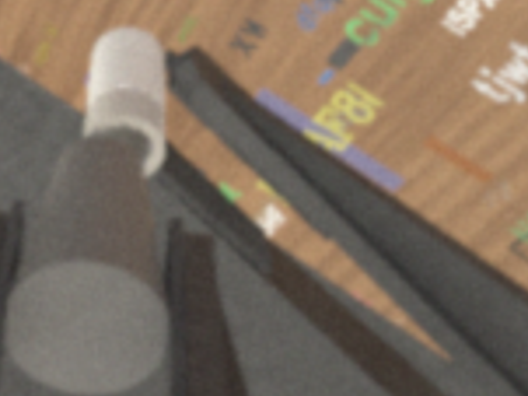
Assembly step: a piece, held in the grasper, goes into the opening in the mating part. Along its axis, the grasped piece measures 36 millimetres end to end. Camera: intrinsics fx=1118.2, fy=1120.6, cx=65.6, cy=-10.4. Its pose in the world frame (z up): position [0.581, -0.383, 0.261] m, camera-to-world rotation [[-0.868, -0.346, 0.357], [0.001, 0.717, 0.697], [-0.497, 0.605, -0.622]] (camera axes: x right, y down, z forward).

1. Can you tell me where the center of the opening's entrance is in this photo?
(124, 148)

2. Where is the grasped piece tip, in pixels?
(103, 148)

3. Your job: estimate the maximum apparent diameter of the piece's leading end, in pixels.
49

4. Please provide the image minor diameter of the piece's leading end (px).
41

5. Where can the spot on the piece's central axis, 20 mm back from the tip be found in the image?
(94, 239)

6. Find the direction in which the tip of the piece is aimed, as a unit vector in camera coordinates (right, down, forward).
[0.08, -0.42, 0.90]

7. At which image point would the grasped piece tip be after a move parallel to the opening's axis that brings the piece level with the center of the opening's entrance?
(103, 146)

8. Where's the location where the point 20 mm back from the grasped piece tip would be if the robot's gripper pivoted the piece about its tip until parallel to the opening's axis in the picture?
(96, 246)

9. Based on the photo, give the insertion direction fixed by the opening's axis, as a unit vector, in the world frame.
[0.41, 0.27, -0.87]

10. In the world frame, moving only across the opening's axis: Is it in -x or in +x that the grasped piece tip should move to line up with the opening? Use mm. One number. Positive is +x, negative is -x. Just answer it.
-3

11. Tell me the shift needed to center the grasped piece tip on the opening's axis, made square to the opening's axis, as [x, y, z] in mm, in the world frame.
[-2.6, 0.2, -1.1]

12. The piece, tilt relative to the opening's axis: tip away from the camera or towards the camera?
Away

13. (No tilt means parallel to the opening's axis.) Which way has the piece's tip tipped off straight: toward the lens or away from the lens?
Away from the lens, by 3°.

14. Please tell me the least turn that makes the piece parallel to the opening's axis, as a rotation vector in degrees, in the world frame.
[-3, -1, -2]
